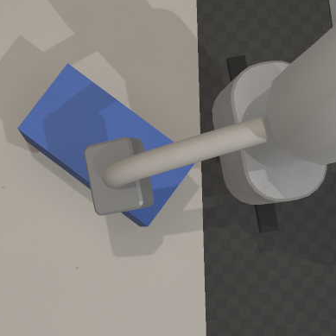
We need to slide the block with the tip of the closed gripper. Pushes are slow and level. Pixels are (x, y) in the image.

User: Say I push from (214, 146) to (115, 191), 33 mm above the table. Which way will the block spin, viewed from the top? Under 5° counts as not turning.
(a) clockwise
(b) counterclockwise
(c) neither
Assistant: a
